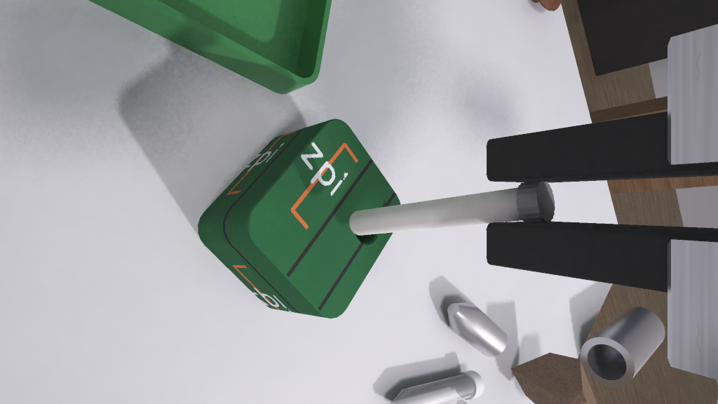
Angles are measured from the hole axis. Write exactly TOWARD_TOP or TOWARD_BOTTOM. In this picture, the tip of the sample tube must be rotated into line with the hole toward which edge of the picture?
TOWARD_TOP
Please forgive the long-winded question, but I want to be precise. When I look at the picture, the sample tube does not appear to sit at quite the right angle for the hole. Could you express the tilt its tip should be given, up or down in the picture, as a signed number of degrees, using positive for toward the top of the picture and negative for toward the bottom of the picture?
+2°
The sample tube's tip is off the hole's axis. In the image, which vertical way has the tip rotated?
Down
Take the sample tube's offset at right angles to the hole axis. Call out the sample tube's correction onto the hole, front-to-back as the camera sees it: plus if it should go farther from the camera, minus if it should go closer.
+15.8 mm
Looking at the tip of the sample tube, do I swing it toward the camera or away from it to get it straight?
Away
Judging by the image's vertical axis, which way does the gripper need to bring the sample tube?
Down
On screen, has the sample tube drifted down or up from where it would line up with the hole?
Up
